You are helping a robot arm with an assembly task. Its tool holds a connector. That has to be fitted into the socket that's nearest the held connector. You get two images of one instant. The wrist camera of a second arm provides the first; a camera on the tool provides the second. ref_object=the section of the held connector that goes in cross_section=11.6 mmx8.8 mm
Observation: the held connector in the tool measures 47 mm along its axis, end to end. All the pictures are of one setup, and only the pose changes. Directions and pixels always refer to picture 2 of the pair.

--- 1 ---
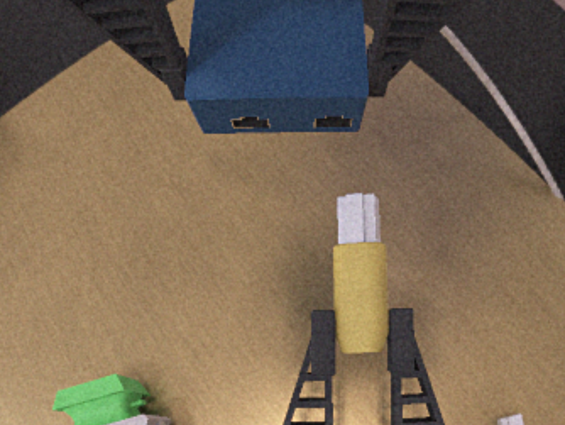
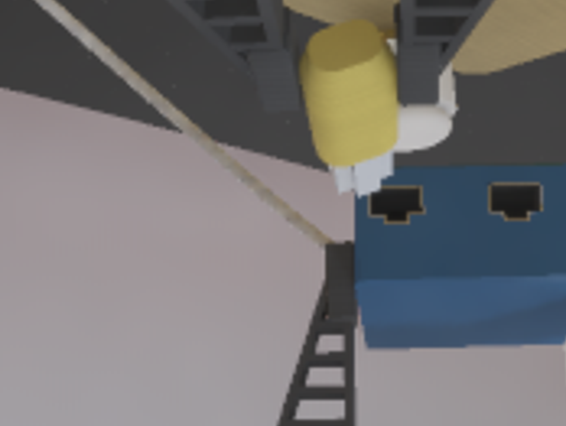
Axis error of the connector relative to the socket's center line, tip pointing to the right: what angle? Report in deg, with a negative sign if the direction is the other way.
0.0

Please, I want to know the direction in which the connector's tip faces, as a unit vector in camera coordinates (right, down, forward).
[0.03, 0.28, 0.96]

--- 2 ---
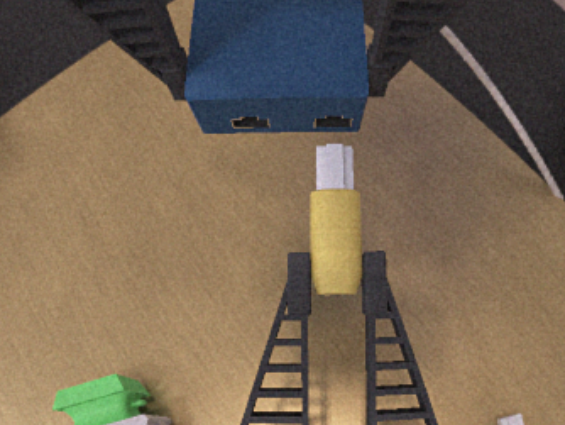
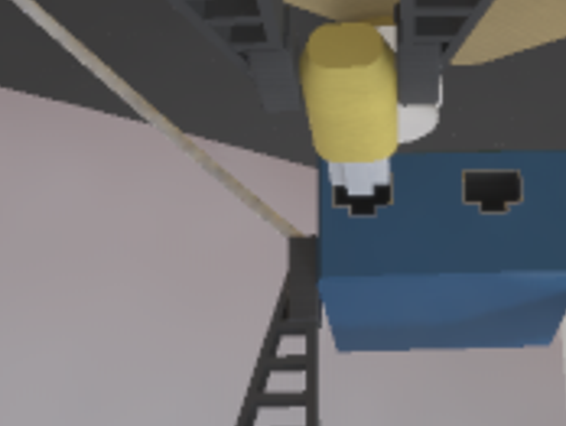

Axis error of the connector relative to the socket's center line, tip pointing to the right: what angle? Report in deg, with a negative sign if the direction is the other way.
0.0

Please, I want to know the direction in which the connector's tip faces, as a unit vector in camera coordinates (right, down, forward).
[0.03, 0.28, 0.96]

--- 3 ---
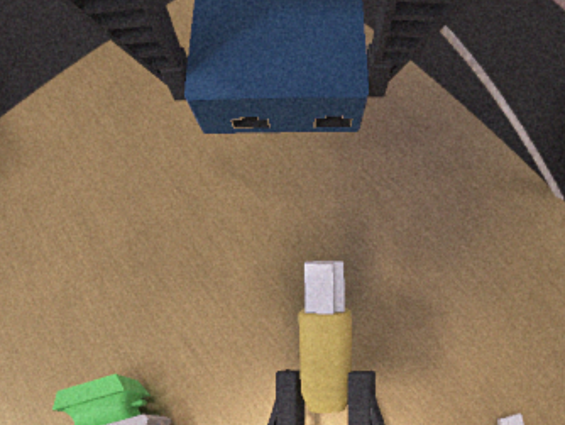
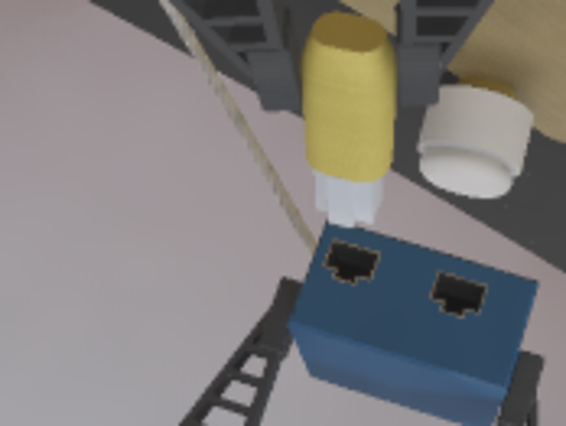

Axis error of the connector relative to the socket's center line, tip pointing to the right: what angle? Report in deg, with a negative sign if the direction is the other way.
-5.4

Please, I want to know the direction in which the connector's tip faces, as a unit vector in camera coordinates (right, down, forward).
[-0.03, 0.49, 0.87]
